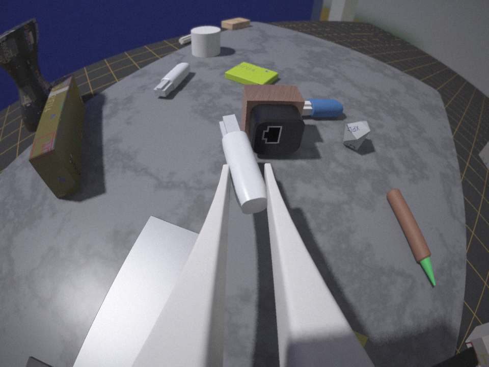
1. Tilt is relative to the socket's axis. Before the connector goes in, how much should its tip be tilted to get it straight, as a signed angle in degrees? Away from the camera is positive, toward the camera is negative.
+3.2°
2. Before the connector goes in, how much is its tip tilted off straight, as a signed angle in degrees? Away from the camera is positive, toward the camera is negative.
-3.2°
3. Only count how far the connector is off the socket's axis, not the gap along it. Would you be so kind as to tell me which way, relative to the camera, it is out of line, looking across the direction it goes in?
Toward the camera
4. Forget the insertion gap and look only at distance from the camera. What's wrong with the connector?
Too close to the camera.
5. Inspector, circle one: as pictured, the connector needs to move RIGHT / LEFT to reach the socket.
Right
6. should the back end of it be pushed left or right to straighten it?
left
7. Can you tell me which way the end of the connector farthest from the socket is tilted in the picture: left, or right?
Right
